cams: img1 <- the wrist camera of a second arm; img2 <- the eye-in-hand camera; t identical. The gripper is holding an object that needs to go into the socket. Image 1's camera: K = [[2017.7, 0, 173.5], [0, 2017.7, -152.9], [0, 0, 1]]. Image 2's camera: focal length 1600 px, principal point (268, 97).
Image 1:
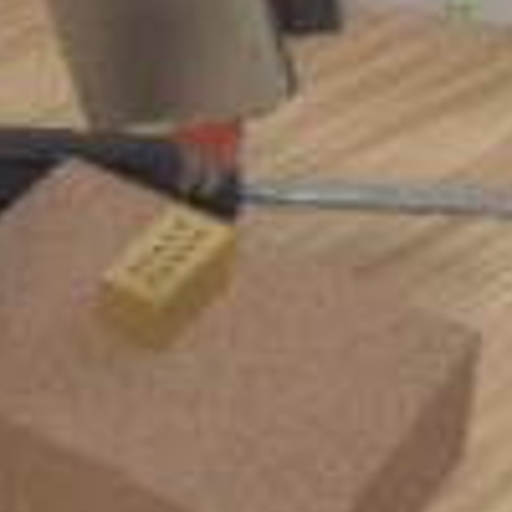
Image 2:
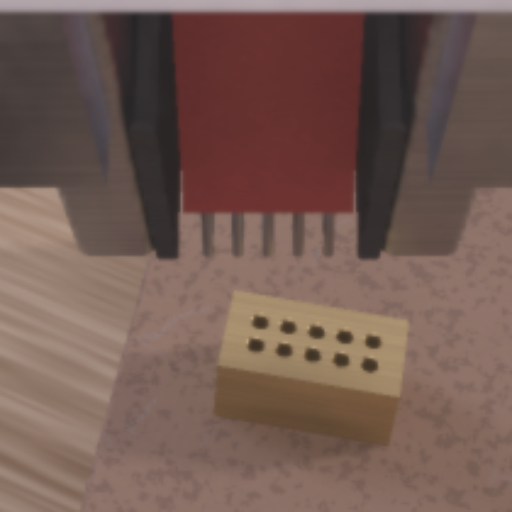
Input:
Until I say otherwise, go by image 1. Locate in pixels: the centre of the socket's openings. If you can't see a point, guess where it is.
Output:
(167, 252)
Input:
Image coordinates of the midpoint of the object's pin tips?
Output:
(212, 170)
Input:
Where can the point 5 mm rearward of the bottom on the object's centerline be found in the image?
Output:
(216, 134)
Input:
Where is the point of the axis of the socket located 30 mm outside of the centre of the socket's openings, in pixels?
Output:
(177, 38)
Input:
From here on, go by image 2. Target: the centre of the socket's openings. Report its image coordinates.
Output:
(314, 342)
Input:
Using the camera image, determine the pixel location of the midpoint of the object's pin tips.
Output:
(268, 241)
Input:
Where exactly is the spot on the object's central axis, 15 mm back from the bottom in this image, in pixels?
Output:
(268, 117)
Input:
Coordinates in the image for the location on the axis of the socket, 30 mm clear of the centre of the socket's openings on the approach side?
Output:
(351, 105)
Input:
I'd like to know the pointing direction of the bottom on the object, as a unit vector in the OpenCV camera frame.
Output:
[0.00, 0.71, 0.70]
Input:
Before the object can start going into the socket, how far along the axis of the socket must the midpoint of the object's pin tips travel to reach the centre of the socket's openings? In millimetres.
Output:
10 mm
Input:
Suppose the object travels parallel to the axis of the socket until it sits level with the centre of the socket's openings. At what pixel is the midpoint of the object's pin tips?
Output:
(260, 310)
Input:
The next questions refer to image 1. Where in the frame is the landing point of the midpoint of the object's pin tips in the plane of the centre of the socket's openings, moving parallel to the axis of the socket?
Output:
(209, 236)
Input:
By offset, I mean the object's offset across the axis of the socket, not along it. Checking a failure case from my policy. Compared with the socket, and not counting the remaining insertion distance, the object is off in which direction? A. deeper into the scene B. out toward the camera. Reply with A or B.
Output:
A
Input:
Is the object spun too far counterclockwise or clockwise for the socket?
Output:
Counterclockwise
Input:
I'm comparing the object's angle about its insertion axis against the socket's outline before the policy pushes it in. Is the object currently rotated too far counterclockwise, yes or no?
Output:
Yes.
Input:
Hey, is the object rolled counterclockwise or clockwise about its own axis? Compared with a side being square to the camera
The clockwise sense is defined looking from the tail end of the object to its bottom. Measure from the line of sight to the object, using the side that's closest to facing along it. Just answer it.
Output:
clockwise
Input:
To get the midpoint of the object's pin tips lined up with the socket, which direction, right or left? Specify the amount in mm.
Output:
5 mm left
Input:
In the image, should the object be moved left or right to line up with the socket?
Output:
Left
